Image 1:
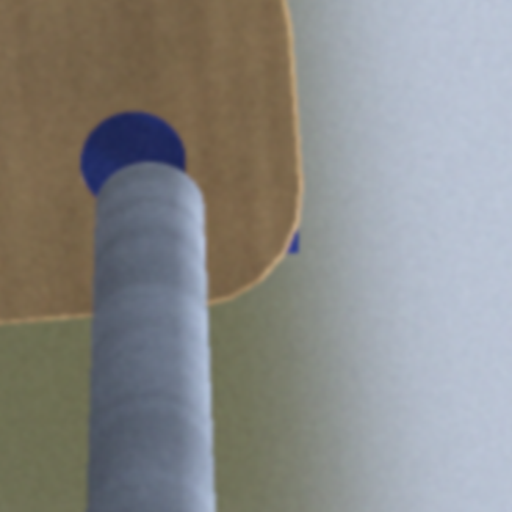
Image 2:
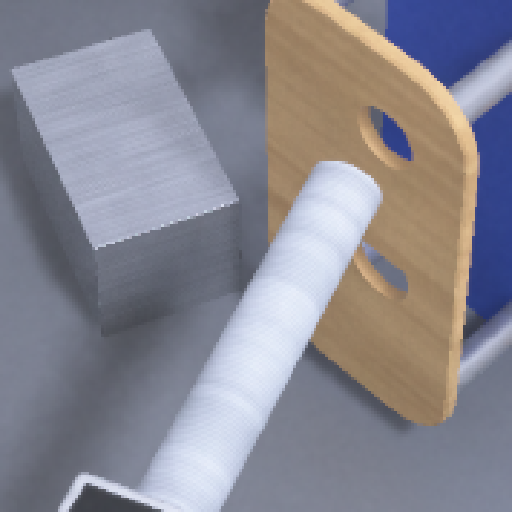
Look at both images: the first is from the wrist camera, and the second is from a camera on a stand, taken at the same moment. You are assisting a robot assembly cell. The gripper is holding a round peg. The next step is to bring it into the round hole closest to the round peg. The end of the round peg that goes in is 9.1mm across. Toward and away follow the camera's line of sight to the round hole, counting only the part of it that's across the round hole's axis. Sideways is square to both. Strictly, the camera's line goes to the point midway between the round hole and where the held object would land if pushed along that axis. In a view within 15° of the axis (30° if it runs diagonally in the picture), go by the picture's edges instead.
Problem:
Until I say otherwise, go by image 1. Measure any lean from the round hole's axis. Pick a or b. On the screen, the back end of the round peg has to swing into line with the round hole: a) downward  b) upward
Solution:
b
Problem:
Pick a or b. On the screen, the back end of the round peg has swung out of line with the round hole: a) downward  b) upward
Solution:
a
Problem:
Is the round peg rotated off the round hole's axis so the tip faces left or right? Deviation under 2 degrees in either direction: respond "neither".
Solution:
neither
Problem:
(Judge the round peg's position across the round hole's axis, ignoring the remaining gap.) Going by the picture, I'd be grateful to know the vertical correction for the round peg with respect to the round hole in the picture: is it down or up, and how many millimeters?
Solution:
Up, 2.3 mm
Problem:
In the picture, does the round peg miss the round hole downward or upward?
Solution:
It misses downward in the picture.
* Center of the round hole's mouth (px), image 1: [133, 163]
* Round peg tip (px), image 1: [149, 208]
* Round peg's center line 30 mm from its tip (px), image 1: [150, 420]
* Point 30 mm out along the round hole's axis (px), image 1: [140, 229]
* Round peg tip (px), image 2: [346, 185]
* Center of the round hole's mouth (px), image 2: [385, 138]
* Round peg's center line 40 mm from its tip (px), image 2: [201, 456]
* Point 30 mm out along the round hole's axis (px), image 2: [206, 278]
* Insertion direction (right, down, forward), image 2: [0.66, -0.54, 0.53]
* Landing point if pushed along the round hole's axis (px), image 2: [399, 143]
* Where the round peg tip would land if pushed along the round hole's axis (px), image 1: [146, 189]
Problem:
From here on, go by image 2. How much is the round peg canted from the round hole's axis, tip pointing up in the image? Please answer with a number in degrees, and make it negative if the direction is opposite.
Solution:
20
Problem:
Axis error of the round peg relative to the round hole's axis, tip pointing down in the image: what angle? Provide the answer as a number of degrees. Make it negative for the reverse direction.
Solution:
-20
